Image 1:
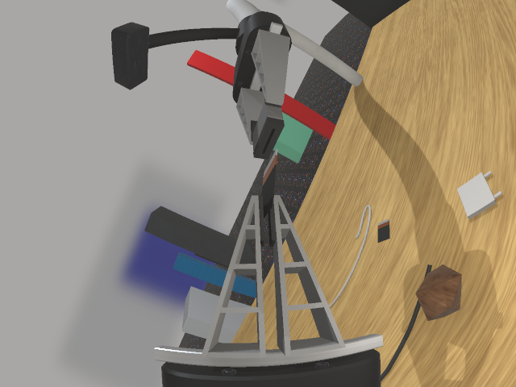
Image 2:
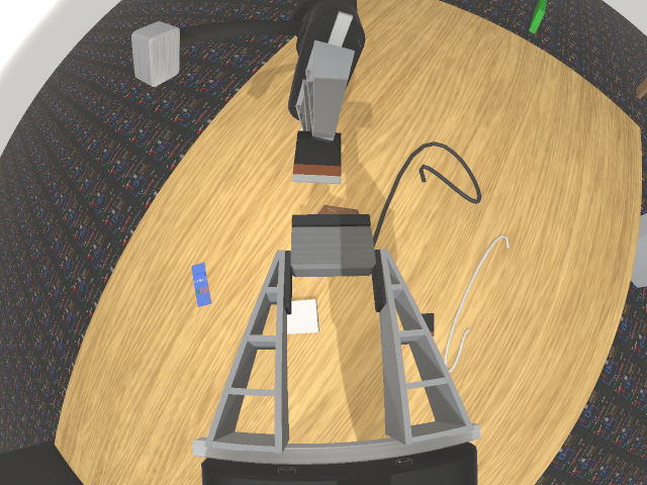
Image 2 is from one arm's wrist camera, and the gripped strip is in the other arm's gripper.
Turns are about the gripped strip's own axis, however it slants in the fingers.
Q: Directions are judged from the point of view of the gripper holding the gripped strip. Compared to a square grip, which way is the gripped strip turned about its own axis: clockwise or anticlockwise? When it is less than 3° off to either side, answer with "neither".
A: clockwise
